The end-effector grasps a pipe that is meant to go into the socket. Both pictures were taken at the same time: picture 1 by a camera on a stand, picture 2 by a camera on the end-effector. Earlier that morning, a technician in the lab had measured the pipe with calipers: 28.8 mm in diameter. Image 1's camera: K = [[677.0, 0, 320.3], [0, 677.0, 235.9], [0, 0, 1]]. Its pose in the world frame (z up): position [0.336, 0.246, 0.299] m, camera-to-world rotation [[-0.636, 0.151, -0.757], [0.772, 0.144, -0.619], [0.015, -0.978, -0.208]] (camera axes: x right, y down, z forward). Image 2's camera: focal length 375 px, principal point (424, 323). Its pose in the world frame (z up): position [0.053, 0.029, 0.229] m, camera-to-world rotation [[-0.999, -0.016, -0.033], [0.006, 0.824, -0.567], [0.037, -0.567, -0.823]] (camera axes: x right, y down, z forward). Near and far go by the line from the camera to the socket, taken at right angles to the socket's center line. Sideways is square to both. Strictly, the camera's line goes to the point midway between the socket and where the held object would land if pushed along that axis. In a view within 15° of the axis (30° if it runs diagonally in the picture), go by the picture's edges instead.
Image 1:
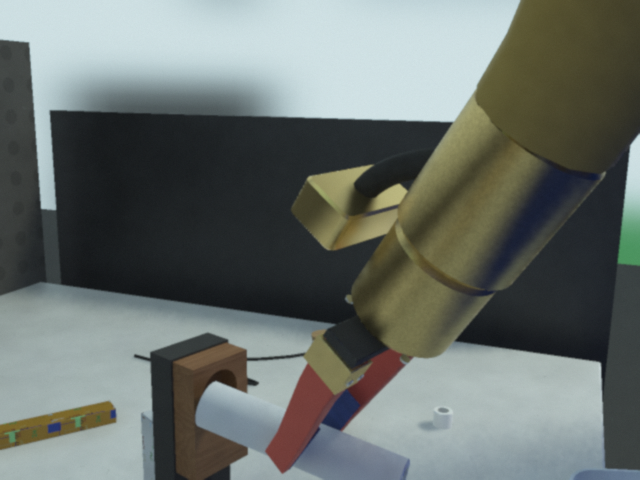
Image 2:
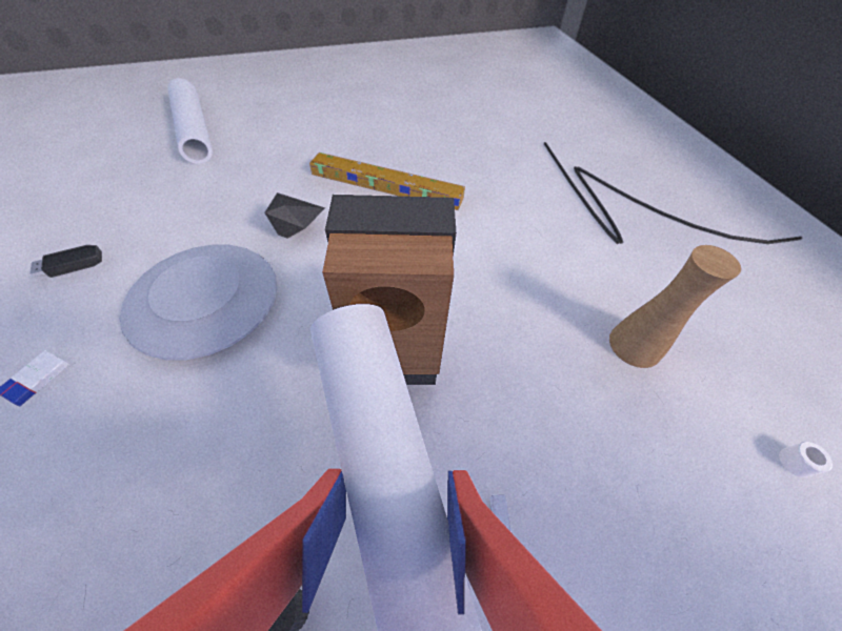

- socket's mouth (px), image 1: (220, 391)
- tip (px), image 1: (208, 403)
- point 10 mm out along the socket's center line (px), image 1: (230, 396)
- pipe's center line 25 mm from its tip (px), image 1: (243, 418)
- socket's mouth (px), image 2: (387, 310)
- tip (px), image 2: (348, 322)
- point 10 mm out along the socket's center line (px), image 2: (386, 331)
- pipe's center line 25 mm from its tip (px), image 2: (364, 383)
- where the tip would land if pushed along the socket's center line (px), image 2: (349, 311)
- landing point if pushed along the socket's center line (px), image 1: (202, 401)
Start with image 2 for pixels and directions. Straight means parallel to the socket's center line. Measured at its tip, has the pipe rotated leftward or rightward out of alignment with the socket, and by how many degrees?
Leftward, 20°
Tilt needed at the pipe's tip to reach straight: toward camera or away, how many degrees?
Away, 9°
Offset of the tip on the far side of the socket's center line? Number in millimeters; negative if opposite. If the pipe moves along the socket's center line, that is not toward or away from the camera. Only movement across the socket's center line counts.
3.3
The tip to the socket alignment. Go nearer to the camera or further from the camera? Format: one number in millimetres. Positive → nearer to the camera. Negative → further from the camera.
3.3
